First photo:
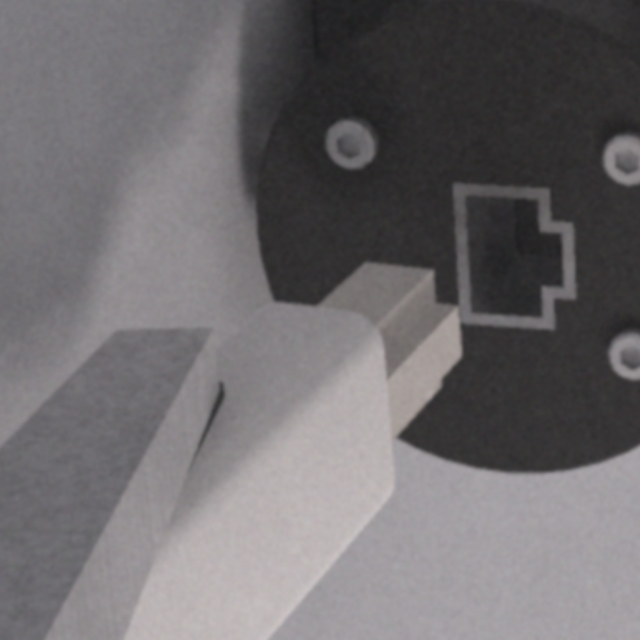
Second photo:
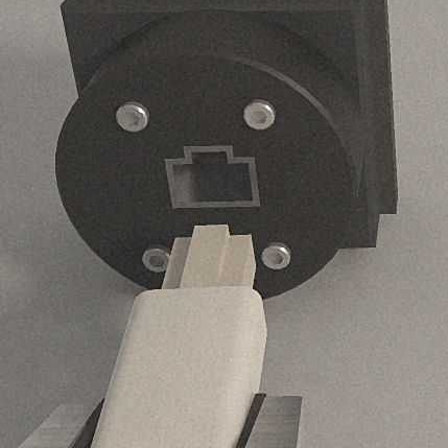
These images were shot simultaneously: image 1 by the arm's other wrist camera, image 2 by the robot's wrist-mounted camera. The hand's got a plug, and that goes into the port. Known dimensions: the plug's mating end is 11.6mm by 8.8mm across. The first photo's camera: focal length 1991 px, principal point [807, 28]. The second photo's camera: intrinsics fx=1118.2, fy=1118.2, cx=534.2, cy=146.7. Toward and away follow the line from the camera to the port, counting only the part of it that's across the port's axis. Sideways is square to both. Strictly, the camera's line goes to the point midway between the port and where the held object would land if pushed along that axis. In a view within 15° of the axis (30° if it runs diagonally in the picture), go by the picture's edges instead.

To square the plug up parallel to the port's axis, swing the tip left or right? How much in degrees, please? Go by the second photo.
Right, 4 degrees
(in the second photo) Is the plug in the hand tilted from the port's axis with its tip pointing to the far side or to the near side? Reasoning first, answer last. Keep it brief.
If it were straight, the plug would be seen about 35° from end-on
It's seen about 40° from end-on
Its back end leans 40 - 35 = 5° to the far side, so its tip points to the near side
Answer: Near side
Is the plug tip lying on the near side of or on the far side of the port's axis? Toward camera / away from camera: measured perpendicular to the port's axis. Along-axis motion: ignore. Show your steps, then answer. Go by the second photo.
The second photo: tip at [216, 251], port at [213, 182]
The first photo: tip at [404, 323], port at [504, 256]
Let g be the gap along the axis, d the offset away from the second photo's camera, and s the offset to the right in the second photo
s ≈ 4.2 mm
In the second photo it looks 10.0 mm out along the axis: 0.53 g + 0.84 d - 0.02 s = 10.0
In the first photo it looks -3.4 mm across the axis (right is positive): -0.97 d + 0.24 s = -3.4
Solving: g = 11.8 mm, d = 4.5 mm
Answer: Far side
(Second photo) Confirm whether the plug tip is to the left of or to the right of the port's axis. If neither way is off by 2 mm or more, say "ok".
Right
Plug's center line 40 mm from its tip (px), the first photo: [163, 566]
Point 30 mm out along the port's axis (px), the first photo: [394, 397]
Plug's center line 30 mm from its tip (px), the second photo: [185, 391]
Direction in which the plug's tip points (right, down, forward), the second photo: [-0.09, -0.56, 0.82]
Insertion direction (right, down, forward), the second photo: [-0.06, -0.48, 0.88]
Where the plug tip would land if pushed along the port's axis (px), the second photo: [229, 212]
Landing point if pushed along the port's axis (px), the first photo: [447, 272]
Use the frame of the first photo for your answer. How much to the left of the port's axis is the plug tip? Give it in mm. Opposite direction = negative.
5.8
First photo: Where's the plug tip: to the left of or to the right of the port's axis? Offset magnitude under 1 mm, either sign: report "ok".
Left
